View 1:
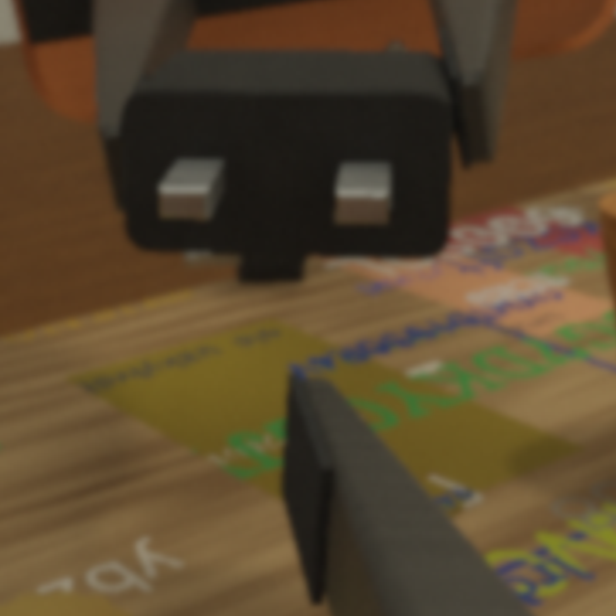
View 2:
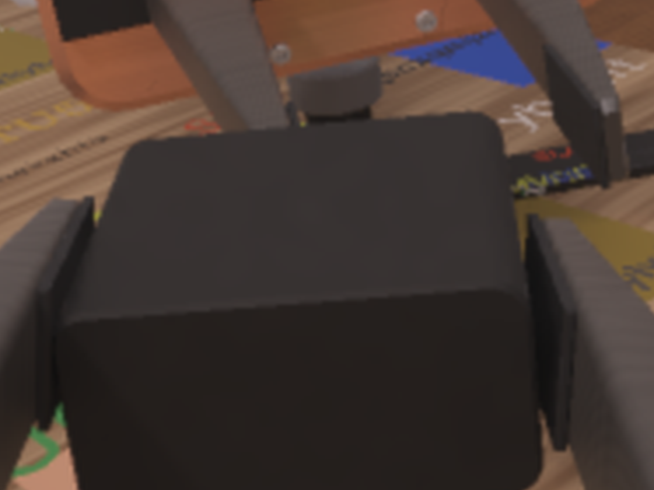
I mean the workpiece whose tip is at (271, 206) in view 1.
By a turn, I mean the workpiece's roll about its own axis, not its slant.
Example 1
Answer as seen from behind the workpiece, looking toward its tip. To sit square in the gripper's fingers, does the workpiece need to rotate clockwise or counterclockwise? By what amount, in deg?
9° clockwise

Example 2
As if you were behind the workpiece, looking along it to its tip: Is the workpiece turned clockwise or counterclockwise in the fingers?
Counterclockwise

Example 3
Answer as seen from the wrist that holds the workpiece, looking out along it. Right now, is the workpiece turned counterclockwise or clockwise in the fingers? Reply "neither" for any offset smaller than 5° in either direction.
Counterclockwise

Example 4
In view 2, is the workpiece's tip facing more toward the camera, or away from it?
Away

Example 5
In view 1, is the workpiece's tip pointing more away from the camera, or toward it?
Toward
